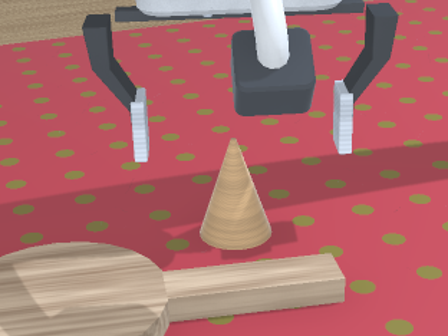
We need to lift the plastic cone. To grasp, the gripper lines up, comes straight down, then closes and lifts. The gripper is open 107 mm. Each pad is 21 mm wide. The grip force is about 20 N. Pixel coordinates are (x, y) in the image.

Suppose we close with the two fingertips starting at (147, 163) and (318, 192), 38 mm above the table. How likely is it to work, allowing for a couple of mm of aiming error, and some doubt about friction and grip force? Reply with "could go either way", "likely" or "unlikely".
likely
